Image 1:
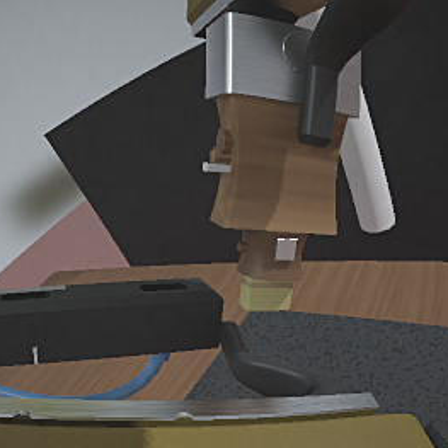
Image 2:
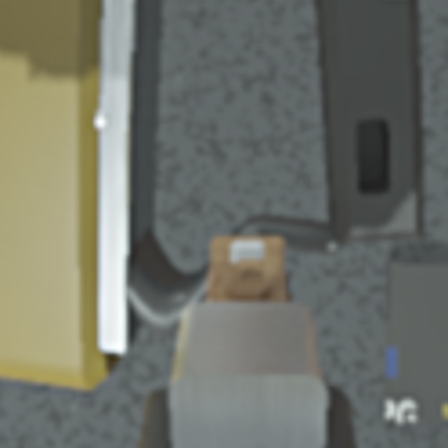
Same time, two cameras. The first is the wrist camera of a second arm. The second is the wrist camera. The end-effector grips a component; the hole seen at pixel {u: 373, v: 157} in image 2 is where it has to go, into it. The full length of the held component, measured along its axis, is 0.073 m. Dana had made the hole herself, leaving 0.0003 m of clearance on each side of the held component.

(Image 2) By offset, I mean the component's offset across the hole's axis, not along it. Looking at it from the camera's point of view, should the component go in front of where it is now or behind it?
front
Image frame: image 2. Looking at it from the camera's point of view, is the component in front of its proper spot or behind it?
behind
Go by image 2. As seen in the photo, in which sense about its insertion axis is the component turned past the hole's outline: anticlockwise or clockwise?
clockwise
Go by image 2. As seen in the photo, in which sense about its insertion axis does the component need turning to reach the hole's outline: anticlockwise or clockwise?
anticlockwise
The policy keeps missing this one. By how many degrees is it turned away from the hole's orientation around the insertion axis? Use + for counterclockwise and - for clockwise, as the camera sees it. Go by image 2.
-5°
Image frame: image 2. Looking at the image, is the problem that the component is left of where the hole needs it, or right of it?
It's left of it.
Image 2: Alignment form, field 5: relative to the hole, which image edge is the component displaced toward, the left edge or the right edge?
Left edge
